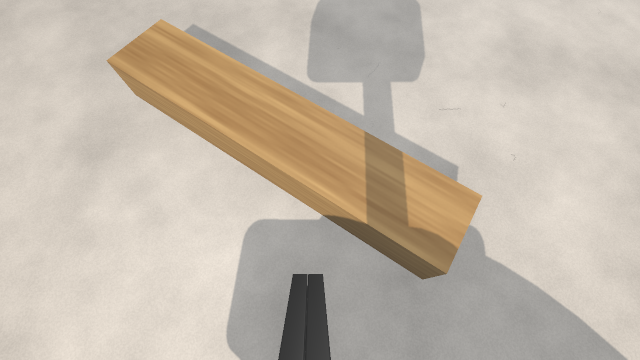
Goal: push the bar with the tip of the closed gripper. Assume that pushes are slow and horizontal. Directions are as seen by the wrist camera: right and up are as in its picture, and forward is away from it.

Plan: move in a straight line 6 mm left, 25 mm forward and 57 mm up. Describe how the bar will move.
It slides, and turns counterclockwise by about 10° (seen from above).
